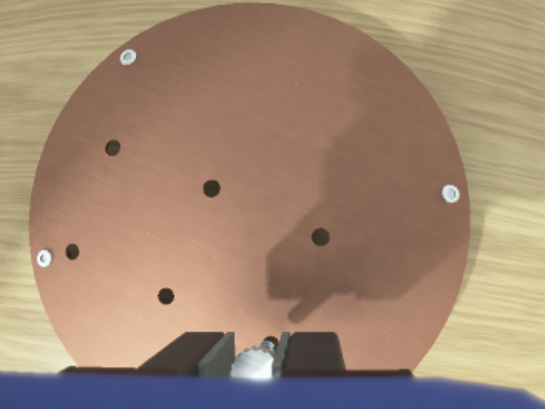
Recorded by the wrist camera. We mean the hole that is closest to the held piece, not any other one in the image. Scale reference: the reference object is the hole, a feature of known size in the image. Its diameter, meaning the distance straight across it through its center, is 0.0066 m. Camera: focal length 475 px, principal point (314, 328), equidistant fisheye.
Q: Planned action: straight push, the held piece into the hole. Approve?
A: Not yet. Move the held piece 2.0 mm down in the image. Then slide it straight in.
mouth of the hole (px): (270, 344)
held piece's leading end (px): (266, 348)
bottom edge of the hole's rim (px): (271, 353)
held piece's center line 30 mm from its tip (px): (255, 374)
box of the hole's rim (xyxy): [261, 335, 279, 353]
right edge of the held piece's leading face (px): (275, 349)
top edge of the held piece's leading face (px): (266, 340)
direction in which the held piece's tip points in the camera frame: [0.00, -0.19, 0.98]
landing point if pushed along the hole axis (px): (270, 339)
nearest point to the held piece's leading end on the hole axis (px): (266, 354)
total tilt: 0.0°
